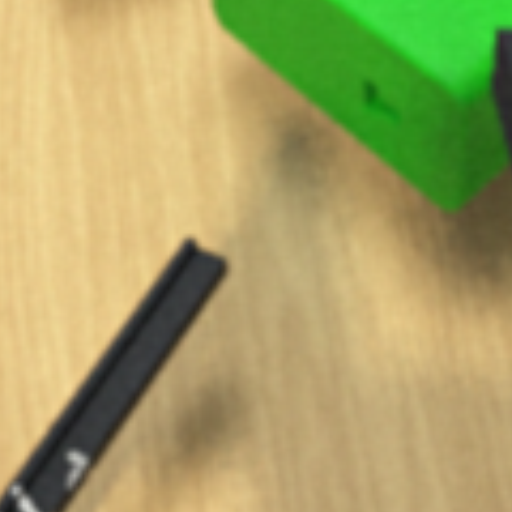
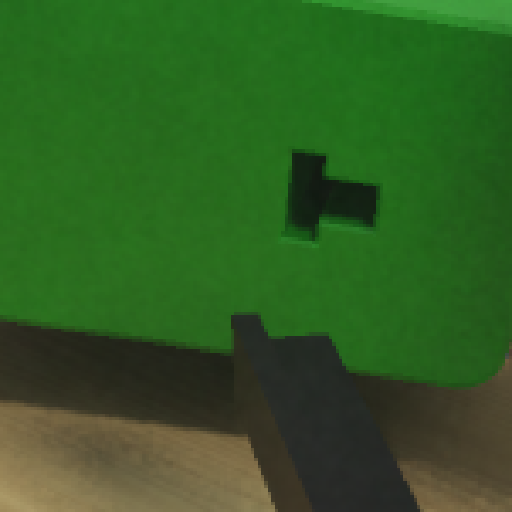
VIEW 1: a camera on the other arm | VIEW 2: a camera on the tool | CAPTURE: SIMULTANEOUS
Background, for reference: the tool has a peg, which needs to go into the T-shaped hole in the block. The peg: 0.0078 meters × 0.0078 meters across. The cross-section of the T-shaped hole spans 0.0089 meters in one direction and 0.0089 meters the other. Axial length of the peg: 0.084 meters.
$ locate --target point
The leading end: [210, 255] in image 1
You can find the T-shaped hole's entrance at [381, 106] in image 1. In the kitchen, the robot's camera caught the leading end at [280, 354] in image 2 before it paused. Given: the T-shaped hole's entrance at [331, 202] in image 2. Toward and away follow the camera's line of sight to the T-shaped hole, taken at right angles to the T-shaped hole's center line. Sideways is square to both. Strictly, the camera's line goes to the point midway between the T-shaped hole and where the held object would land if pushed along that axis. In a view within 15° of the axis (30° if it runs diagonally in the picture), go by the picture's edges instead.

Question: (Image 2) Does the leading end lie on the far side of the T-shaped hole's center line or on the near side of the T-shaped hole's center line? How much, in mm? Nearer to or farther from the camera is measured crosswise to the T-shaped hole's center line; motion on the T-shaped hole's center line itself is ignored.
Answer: far side, 1.4 mm
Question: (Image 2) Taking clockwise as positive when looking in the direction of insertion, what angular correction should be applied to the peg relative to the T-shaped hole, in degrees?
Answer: 8.2°
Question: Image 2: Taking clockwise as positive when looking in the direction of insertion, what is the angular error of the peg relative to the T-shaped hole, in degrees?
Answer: -8.2°
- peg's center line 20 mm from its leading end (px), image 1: [146, 347]
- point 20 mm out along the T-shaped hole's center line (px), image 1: [304, 169]
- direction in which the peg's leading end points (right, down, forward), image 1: [0.51, -0.61, 0.61]
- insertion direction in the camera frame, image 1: [0.73, -0.50, 0.47]
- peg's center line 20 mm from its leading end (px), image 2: [322, 447]
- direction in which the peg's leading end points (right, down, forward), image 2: [-0.29, -0.40, 0.87]
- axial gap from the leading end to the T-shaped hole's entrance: 43.3 mm
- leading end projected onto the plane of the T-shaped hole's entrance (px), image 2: [334, 218]
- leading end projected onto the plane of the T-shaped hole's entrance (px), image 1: [382, 113]
